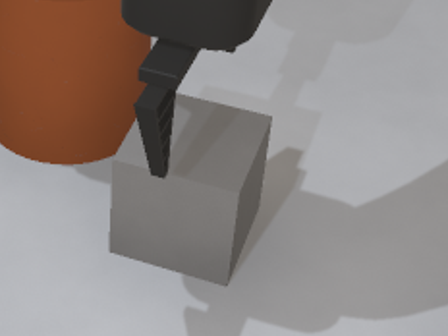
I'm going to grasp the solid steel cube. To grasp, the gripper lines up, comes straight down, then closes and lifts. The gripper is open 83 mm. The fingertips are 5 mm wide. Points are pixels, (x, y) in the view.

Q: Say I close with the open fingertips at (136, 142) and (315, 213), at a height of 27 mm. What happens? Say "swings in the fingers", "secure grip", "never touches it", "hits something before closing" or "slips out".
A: secure grip
